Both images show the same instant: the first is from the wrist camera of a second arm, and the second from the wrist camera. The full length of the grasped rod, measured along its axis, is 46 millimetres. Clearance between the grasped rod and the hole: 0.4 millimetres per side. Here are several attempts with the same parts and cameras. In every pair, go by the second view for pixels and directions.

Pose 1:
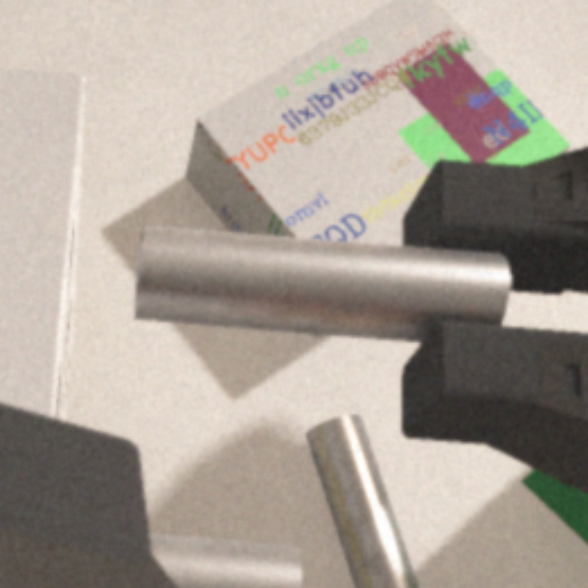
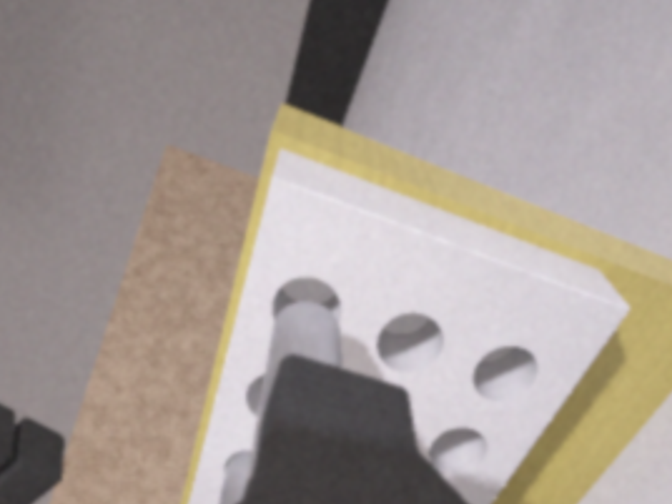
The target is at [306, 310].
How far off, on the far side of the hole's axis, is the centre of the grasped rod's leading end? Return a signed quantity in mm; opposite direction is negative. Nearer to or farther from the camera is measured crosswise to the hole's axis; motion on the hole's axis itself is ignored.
0.1
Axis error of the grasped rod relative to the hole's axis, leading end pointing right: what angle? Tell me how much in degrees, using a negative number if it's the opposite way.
0

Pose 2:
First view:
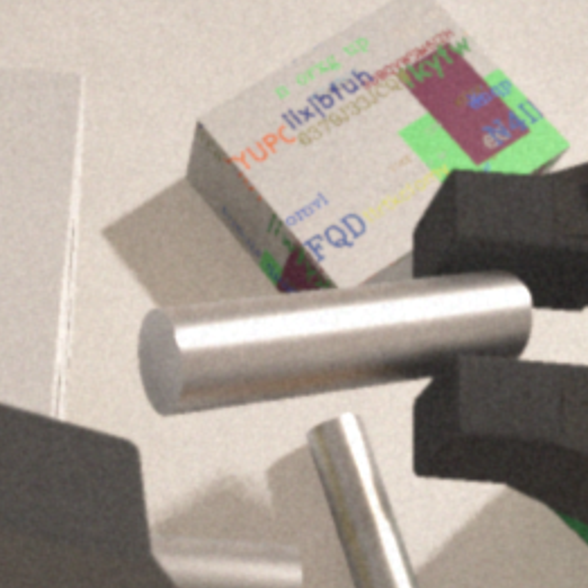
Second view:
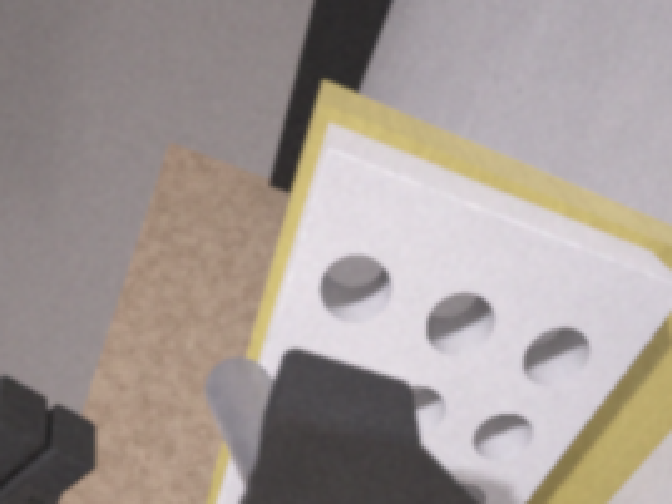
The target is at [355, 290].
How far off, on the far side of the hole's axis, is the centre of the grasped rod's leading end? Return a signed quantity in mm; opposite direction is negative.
16.2
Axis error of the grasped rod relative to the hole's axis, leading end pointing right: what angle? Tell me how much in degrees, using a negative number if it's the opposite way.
-17

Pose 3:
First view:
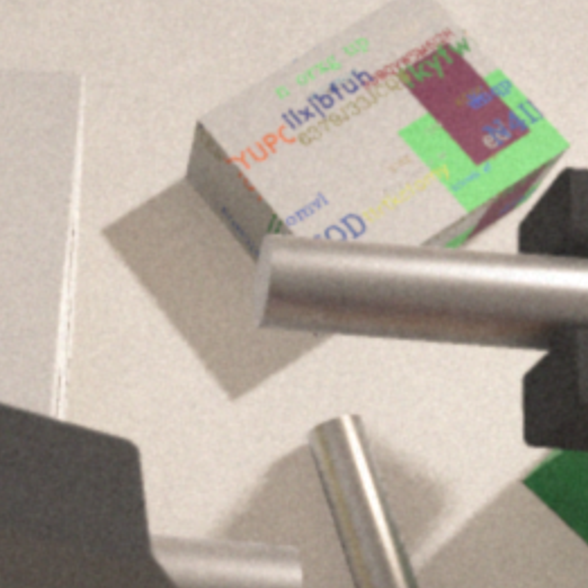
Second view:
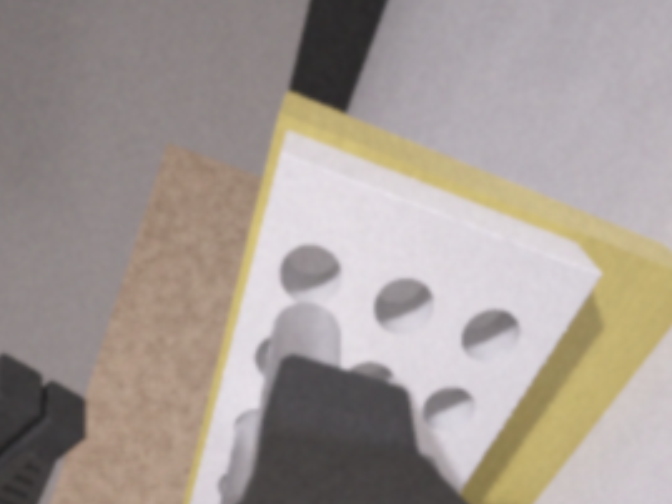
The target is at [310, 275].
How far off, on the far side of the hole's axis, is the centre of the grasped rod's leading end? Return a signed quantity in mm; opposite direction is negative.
0.0
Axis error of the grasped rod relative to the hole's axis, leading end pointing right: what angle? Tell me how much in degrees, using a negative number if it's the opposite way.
0

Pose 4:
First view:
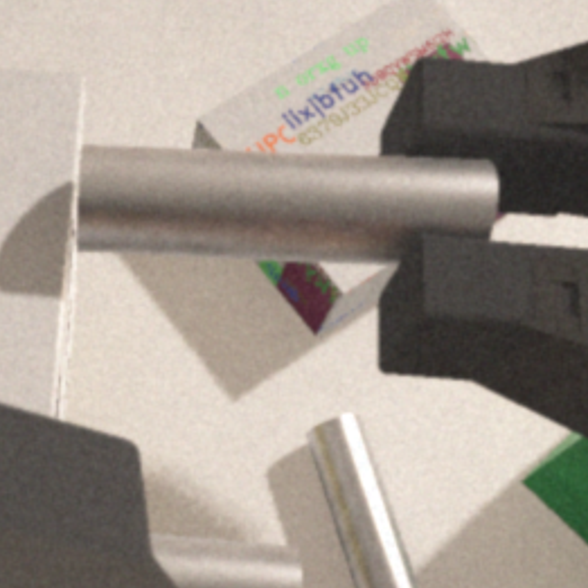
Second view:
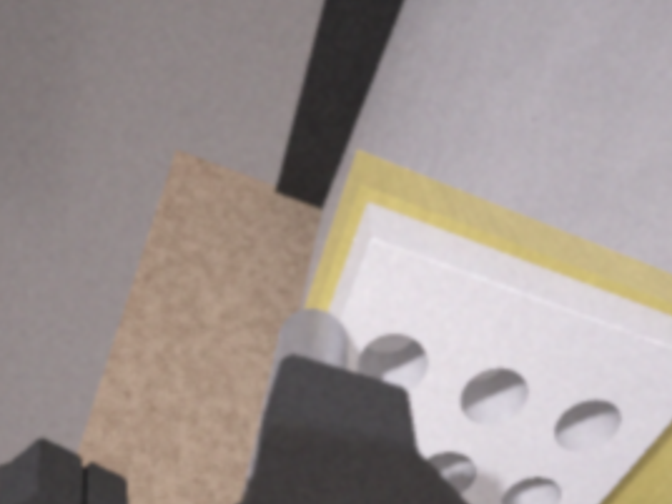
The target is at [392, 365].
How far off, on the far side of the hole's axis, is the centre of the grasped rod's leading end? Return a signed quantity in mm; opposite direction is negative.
-6.0
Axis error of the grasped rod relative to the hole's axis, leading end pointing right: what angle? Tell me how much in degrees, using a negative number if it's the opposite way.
1
